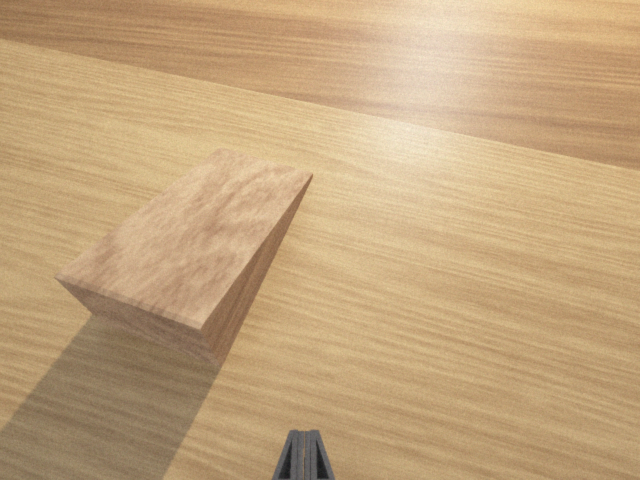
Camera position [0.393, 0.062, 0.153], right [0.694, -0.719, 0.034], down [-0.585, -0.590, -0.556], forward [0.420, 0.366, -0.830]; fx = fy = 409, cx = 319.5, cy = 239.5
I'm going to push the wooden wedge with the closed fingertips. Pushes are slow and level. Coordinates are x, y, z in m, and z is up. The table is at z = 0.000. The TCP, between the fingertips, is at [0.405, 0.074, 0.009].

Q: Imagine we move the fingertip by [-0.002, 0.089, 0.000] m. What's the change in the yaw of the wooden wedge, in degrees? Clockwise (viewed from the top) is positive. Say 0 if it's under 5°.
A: 39

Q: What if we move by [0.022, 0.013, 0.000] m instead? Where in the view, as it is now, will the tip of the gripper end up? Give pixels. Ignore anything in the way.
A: [324, 368]
